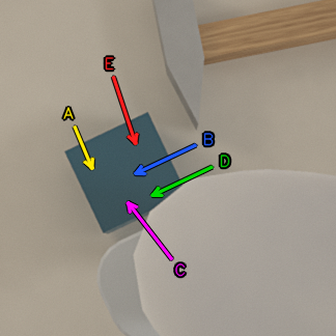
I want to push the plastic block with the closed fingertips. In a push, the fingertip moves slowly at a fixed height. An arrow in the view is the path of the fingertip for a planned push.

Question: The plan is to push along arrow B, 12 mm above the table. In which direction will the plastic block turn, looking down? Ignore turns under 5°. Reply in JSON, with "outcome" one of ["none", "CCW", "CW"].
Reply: {"outcome": "none"}
